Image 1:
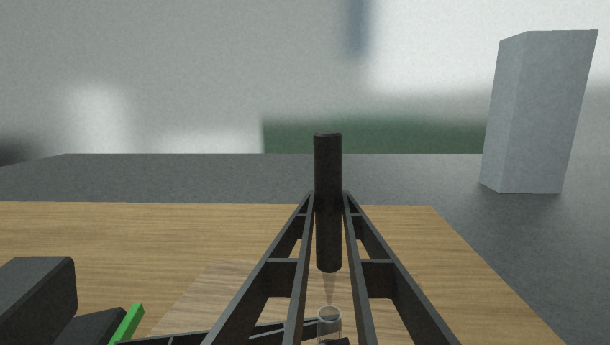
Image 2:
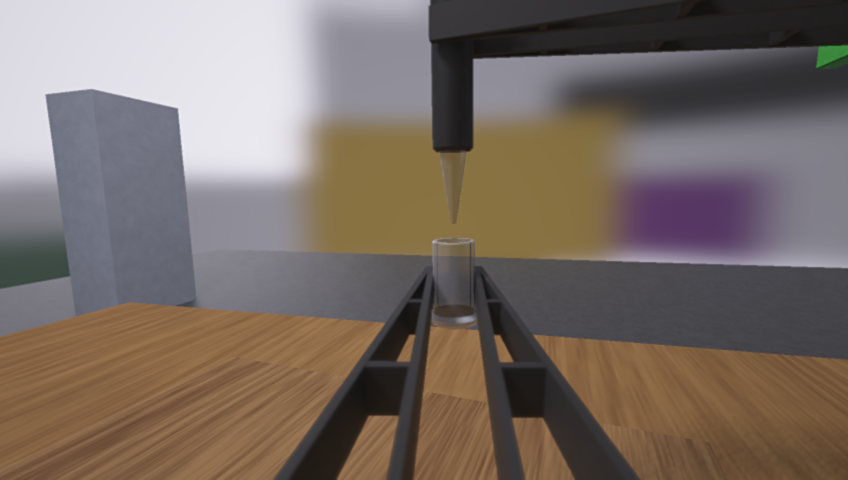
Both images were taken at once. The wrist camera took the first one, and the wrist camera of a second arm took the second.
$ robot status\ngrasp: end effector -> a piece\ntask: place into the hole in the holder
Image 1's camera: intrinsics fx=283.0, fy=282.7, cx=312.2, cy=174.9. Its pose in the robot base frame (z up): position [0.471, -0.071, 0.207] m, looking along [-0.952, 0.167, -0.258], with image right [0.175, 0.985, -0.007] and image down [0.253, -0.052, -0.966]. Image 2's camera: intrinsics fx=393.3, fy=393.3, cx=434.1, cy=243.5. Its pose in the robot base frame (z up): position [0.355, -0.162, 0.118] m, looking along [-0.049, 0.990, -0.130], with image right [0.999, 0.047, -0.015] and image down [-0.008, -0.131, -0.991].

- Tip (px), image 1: (329, 304)
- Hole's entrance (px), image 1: (329, 313)
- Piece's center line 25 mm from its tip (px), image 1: (328, 259)
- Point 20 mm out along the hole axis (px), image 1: (329, 278)
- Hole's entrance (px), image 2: (453, 240)
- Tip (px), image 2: (453, 223)
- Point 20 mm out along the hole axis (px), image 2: (453, 174)
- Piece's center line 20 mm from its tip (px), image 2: (453, 156)
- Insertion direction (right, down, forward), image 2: [0.01, 0.99, 0.15]
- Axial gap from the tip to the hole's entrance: 0.0052 m
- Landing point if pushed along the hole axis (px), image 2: (453, 240)
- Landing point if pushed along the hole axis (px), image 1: (329, 313)

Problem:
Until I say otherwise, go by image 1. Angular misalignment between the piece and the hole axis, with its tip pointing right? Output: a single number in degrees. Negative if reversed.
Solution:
0
